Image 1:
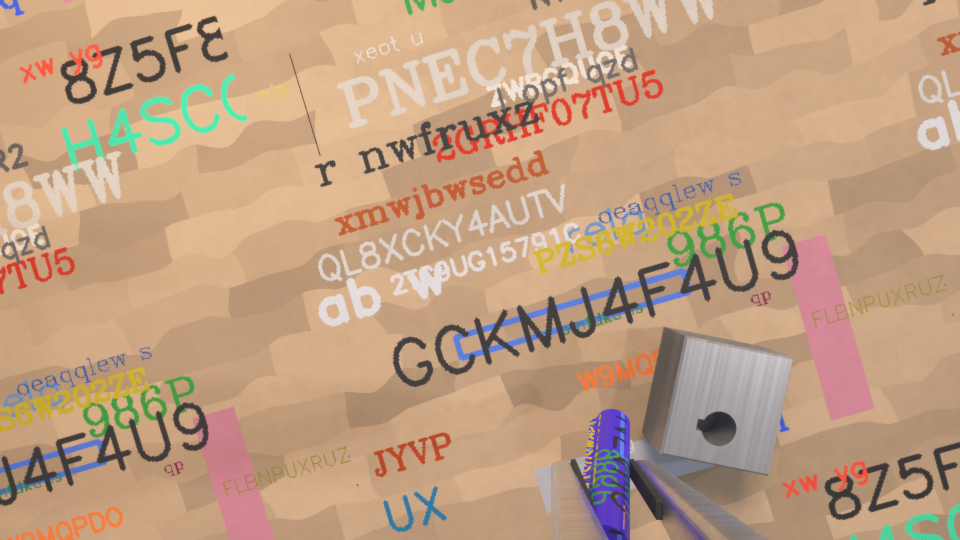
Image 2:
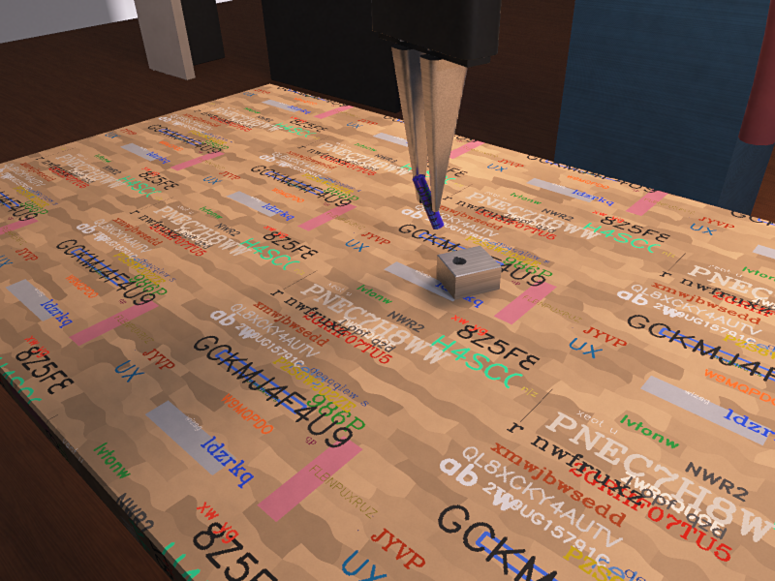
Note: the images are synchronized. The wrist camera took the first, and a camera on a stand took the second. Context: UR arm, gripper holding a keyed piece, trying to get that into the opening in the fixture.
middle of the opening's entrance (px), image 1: (719,428)
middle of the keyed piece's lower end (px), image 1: (612,423)
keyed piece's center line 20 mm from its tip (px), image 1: (610,467)
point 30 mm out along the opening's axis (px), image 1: (767,465)
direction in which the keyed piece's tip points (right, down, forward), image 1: [0.26, -0.30, 0.92]
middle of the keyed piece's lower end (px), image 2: (438,226)
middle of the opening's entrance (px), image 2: (459,261)
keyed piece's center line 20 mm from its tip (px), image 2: (429,205)
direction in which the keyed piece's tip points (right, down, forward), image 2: [0.39, 0.79, 0.47]
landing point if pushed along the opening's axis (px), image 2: (438,240)
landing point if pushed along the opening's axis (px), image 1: (603,410)
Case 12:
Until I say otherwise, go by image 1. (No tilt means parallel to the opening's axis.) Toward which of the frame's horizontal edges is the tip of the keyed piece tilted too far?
Toward the top edge
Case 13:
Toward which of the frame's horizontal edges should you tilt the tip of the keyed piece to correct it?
Toward the bottom edge
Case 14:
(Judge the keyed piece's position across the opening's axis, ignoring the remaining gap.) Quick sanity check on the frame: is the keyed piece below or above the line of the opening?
Above
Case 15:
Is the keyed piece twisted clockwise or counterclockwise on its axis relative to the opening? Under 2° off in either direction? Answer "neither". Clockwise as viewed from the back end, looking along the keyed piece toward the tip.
counterclockwise
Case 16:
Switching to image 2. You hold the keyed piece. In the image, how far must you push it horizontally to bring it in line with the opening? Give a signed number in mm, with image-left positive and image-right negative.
-17.8 mm
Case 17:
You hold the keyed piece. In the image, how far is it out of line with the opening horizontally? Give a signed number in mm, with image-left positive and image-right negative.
+17.8 mm
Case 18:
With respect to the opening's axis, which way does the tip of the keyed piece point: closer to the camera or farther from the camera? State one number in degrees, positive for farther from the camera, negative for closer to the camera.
-2
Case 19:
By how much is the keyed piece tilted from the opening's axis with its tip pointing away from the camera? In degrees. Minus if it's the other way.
-2
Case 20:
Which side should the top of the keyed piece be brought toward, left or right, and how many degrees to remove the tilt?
Right, 22°
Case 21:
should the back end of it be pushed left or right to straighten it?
right
